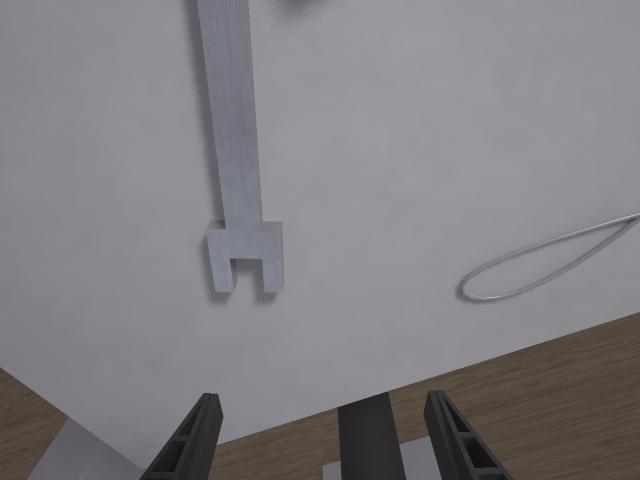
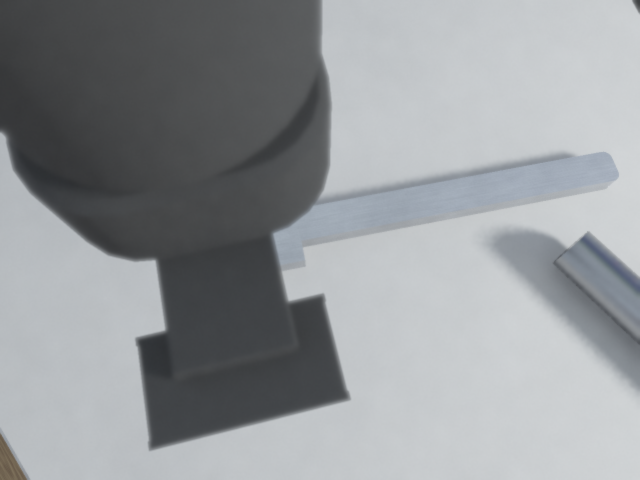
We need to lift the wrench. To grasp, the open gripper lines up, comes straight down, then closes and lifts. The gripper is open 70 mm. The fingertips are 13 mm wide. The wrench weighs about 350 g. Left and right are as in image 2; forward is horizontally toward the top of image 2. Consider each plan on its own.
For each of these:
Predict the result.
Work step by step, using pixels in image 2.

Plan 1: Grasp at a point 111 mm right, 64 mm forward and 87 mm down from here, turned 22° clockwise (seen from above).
Open fingertips: [477, 255] and [484, 136]
Their height above the table: 6 mm
Way in: clear.
The fingers overlap it by 4 mm from their tips.
Width at the pads: 22 mm
Once gripped, the pads press on it about 15° from head-on.
Weight: about 350 g
Center of mass: [402, 208], 43 mm horizontally from the middle of where it's gripped
That's more twist than the pads can resist.
Answer: It swings in the fingers, since they grip too far from its center of mass.

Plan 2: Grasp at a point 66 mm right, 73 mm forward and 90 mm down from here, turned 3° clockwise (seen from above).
Open fingertips: [381, 125] and [412, 240]
Their height above the table: 4 mm
Way in: clear.
The fingers overlap it by 7 mm from their tips.
Width at the pads: 17 mm
Once gripped, the pads press on it head-on.
Weight: about 350 g
Center of mass: [402, 208], 1 mm horizontally from the middle of where it's gripped
The pads can hold that.
Answer: It's held firmly, and lifts cleanly.

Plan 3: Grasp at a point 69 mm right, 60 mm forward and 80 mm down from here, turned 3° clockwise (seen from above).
Open fingertips: [389, 137] and [422, 258]
Their height above the table: 13 mm
Way in: clear.
Between the pads: nothing. They close 3 mm short of it.
Answer: The fingers miss it, and close on air.

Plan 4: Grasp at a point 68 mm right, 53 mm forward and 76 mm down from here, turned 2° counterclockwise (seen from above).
Open fingertips: [384, 145] and [428, 268]
Their height above the table: 17 mm
Way in: clear.
Between the pads: nothing. They close 7 mm short of it.
Answer: The fingers miss it, and close on air.

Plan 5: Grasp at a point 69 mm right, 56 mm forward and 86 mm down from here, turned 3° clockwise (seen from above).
Open fingertips: [388, 149] and [420, 270]
Their height above the table: 7 mm
Way in: clear.
The fingers overlap it by 3 mm from their tips.
Width at the pads: 17 mm
Once gripped, the pads press on it head-on.
Weight: about 350 g
Center of mass: [402, 208], 1 mm horizontally from the middle of where it's gripped
The pads can hold that.
Answer: It's held firmly, and lifts cleanly.

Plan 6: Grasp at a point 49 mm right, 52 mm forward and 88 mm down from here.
Open fingertips: [348, 159] and [383, 279]
Their height above the table: 5 mm
Way in: clear.
The fingers overlap it by 5 mm from their tips.
Width at the pads: 17 mm
Once gripped, the pads press on it head-on.
Weight: about 350 g
Center of mass: [402, 208], 20 mm horizontally from the middle of where it's gripped
The pads can hold that.
Answer: It's held firmly, and lifts cleanly.
